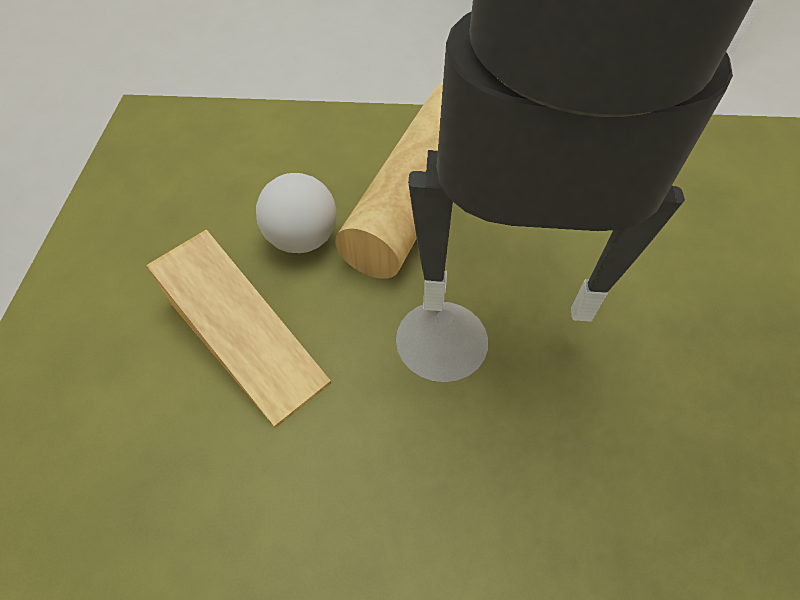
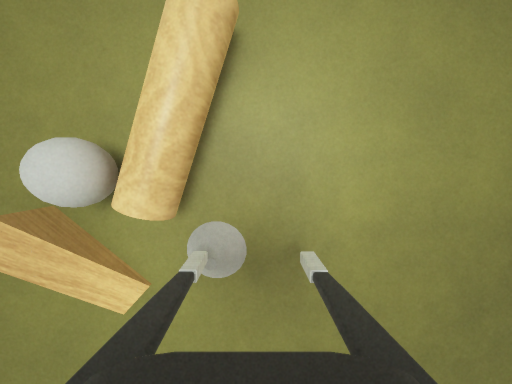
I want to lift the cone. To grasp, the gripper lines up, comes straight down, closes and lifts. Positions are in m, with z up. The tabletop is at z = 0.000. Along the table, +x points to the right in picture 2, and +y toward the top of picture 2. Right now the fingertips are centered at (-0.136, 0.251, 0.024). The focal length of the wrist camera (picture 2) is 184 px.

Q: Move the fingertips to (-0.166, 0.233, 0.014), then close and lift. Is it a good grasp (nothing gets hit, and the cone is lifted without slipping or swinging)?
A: No.

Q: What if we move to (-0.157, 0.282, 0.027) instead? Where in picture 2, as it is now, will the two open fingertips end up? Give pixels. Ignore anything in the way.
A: (172, 214) and (270, 215)

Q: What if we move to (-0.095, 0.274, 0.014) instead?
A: (265, 219) and (351, 220)
